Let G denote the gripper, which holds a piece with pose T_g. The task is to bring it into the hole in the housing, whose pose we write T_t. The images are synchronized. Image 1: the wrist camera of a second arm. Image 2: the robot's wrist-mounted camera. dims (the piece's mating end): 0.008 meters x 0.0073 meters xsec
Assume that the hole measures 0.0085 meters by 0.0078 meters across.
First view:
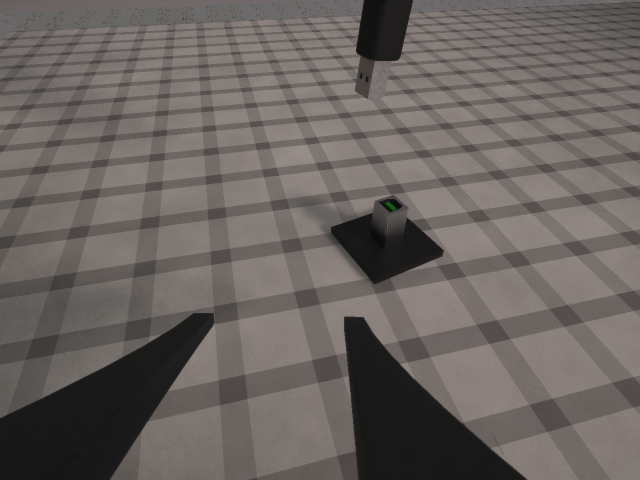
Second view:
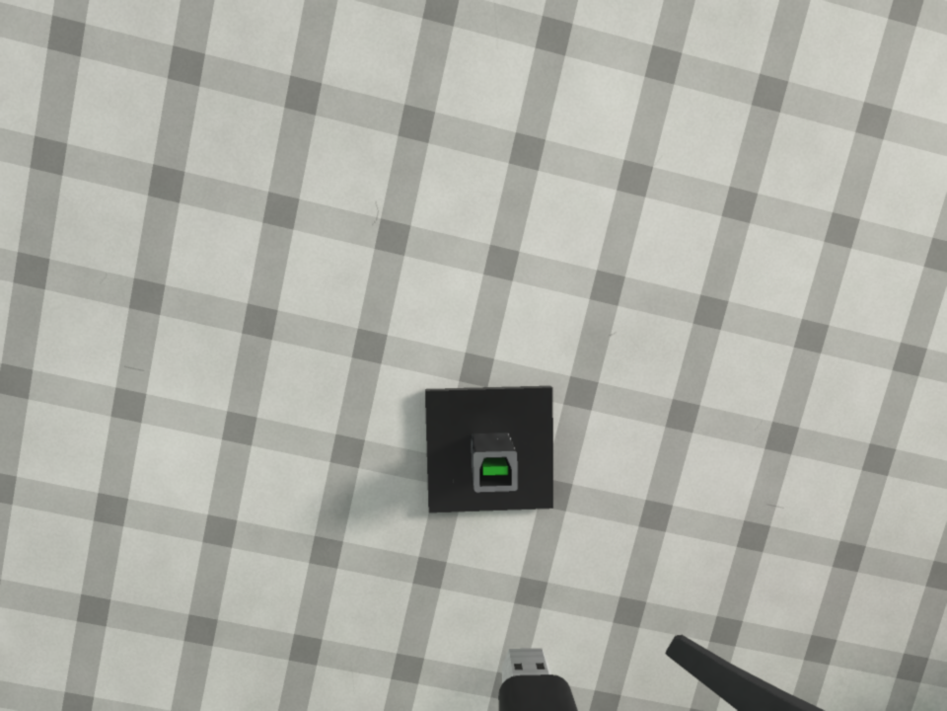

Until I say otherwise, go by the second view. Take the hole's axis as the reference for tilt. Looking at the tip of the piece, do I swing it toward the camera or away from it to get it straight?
Toward
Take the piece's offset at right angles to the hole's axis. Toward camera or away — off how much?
17.3 mm away from the camera.
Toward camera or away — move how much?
17.3 mm toward the camera.
